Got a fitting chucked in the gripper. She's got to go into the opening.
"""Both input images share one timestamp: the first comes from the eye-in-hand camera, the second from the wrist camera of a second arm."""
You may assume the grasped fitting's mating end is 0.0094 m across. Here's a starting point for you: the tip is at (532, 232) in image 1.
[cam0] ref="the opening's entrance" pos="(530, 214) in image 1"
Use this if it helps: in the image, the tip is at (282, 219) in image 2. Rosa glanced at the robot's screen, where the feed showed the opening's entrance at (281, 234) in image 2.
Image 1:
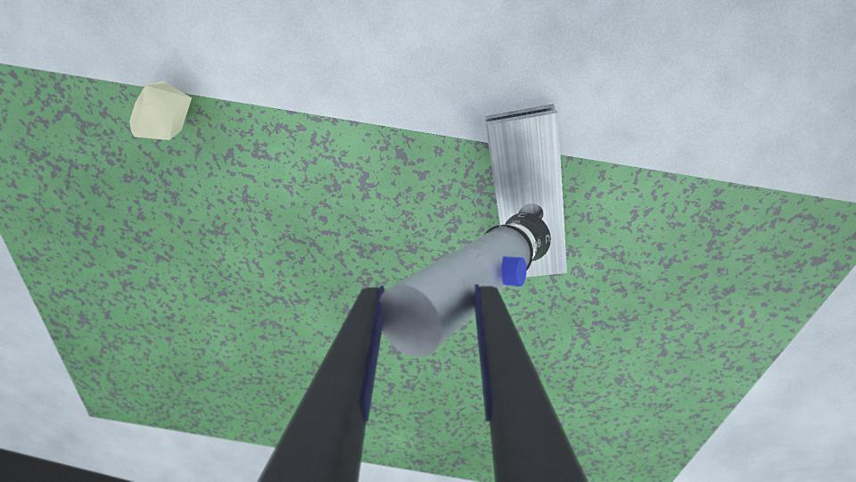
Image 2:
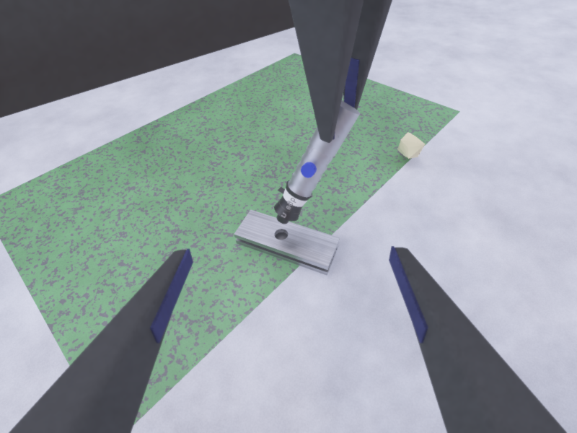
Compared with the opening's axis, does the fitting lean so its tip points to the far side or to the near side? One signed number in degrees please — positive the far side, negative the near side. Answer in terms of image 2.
-12

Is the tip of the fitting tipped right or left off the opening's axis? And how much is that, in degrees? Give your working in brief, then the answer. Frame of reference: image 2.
Tip at (282, 219)
50 mm back along its center line: (315, 161)
If it were straight, that would be at (278, 165)
The difference has a component of 38.3 px right
At about 1.65 px/mm, that's 38.3 / 1.65 = 23.2 mm
Its rear end leans asin(23.2 / 50) = 28° that way, so its tip points left
So: Left, 28 deg

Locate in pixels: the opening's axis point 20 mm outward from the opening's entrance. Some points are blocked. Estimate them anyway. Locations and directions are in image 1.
(536, 239)

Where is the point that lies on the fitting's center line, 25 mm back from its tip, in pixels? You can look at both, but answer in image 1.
(508, 249)

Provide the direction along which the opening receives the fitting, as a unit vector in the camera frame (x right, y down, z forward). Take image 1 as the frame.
[0.09, -0.55, 0.83]

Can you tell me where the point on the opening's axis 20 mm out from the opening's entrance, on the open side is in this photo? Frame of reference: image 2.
(279, 217)

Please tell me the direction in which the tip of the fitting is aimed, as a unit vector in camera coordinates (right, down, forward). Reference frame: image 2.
[-0.42, 0.74, 0.52]

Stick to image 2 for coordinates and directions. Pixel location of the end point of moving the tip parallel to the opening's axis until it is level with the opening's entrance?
(283, 233)

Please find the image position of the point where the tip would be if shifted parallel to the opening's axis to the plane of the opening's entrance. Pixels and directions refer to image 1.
(528, 212)
